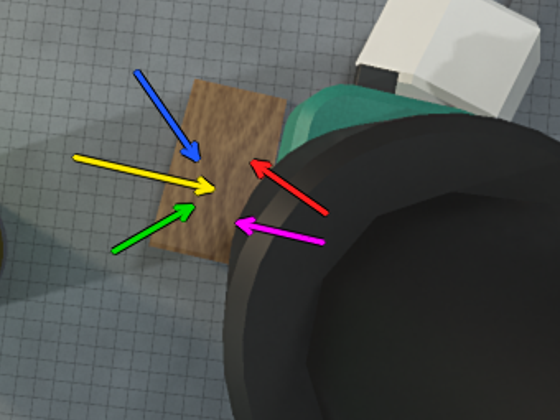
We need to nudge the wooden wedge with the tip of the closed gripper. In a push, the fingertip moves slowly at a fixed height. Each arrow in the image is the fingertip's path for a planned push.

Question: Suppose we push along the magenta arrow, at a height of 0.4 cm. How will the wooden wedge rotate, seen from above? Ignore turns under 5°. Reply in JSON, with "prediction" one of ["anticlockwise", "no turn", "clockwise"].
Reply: {"prediction": "clockwise"}
